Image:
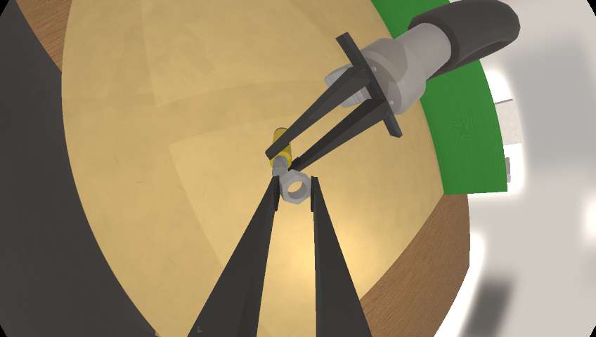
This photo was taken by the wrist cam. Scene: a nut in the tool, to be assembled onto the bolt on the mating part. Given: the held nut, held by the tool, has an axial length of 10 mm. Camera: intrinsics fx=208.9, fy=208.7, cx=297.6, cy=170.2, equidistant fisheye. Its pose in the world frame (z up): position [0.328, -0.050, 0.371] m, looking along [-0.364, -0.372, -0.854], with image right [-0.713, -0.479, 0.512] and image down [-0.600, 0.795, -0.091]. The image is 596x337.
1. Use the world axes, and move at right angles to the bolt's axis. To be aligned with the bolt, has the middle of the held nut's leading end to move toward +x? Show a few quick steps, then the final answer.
Move to the right ≈ -9.0 mm, along [-0.73, -0.50, 0.46]
Move away from the viewer ≈ -1.7 mm, along [-0.68, 0.54, -0.50]
x: -9.0 × -0.73 + -1.7 × -0.68 = 7.7 mm
Answer: Yes

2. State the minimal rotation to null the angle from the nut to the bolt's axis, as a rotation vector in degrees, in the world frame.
[-14, 5, -5]

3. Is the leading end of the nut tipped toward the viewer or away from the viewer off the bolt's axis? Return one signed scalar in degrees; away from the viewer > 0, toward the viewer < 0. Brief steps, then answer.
Leading end at [292, 183]
10 mm back along its center line: [297, 190]
If it were straight, that would be at [293, 191]
The difference has a component of 1.2 px toward the viewer
At about 1.29 px/mm, that's 1.2 / 1.29 = 0.9 mm
Its rear end leans asin(0.9 / 10) = 5° that way, so its leading end points away from the viewer
Answer: 5

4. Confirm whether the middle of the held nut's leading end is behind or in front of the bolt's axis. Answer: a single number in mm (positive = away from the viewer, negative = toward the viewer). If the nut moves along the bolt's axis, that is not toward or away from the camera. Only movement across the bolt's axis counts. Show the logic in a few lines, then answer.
Leading end at [292, 183], bolt at [279, 174]
Gap along the axis ≈ 9.7 mm
Pushed straight on, it lands at [292, 176]
Its miss has a component of 2.0 px away from the viewer
Scale that way ≈ 1.21 px/mm
Offset = 2.0 / 1.21 = 1.7 mm
Answer: 1.7

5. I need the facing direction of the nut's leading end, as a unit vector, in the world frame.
[0.12, -0.48, -0.87]

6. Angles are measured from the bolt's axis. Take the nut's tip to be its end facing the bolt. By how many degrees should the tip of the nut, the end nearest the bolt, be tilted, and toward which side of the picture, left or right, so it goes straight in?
15° to the right

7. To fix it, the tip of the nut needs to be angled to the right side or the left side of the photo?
It needs to be angled to the right side.

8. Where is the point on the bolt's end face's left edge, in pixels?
[272, 174]

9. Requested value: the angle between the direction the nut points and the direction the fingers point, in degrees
20°

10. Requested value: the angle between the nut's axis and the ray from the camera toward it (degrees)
31°

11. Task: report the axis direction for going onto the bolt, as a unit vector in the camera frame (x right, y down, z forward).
[-0.05, -0.47, 0.88]

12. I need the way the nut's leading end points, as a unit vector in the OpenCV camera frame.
[-0.30, -0.38, 0.88]

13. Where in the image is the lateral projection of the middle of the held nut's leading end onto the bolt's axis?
[279, 181]
